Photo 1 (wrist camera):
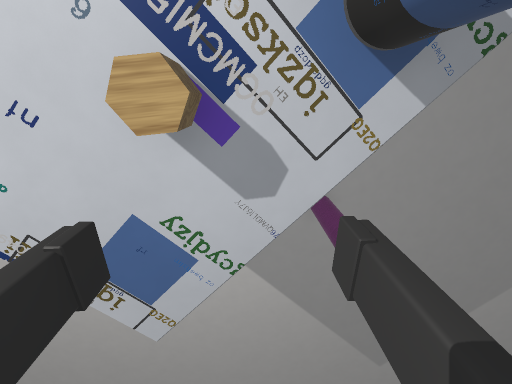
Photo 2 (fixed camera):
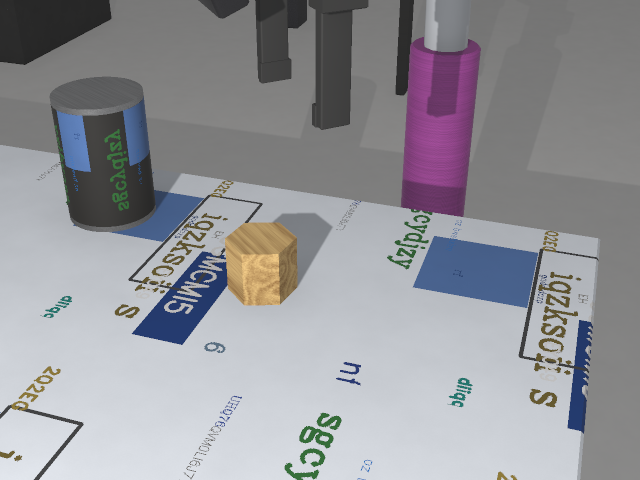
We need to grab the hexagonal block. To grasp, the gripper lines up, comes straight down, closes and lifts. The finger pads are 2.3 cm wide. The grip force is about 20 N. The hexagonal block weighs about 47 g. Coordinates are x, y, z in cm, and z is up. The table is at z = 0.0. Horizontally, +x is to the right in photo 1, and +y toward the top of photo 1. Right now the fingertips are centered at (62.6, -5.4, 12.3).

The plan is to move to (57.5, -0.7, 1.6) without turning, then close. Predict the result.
It's held firmly, and lifts cleanly.

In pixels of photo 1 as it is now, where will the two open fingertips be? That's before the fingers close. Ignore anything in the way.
(101, 110) and (225, 110)

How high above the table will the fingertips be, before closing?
1.6 cm

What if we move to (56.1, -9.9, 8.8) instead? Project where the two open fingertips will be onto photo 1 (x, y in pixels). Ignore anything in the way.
(43, 280) and (199, 275)

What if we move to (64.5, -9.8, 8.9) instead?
(187, 275) and (336, 270)

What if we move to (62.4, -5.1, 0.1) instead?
(181, 163) and (284, 162)

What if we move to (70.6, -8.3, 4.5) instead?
(278, 216) and (393, 214)
